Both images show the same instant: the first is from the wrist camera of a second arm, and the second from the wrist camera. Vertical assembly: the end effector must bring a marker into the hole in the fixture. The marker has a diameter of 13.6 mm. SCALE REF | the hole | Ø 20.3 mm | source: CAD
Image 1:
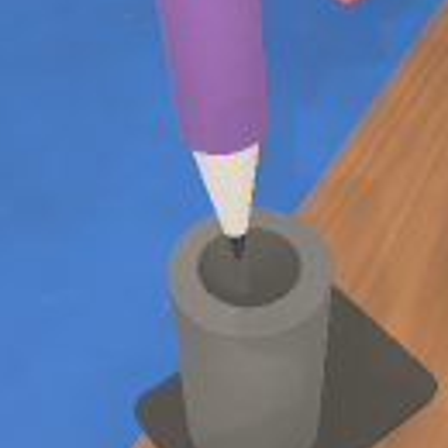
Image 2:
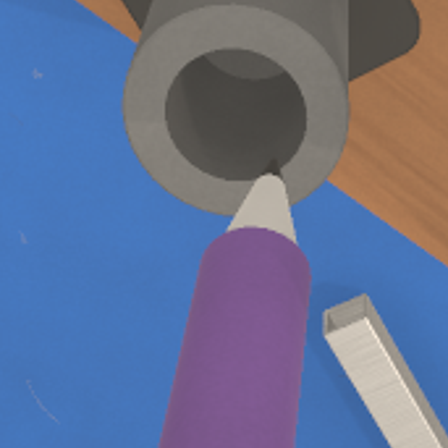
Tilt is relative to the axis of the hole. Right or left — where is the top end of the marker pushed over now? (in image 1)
It is pushed over to the left.
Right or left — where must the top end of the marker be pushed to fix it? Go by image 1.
It must be pushed to the right.
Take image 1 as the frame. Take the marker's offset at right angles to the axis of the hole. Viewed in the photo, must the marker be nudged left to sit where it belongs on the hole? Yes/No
No
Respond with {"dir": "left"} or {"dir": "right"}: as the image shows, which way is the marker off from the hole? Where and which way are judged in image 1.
{"dir": "left"}
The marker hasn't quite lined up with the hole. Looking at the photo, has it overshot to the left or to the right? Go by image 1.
It has overshot to the left.
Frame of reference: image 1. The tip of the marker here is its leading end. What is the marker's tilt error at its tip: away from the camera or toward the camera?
The tip is off by 2° toward the camera.
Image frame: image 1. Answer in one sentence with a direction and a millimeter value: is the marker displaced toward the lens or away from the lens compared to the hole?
It is displaced 6 mm toward the lens.
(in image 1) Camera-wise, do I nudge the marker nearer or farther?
farther
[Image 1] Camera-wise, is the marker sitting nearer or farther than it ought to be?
nearer
